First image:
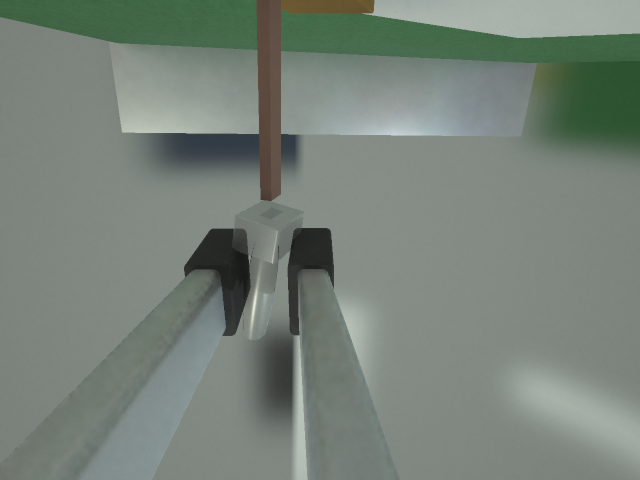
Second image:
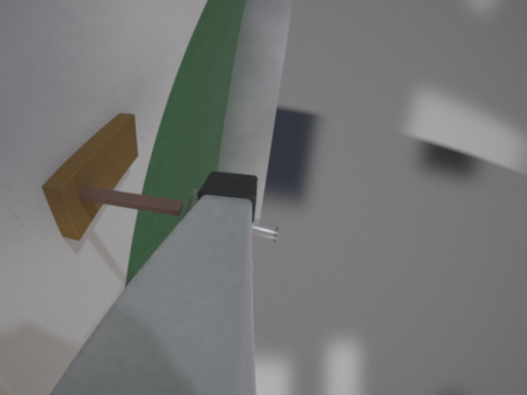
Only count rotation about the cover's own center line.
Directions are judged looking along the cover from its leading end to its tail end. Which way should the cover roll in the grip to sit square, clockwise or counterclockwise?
Counterclockwise

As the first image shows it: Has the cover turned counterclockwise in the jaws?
No

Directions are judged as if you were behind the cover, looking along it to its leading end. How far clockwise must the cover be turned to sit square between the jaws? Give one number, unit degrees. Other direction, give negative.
20
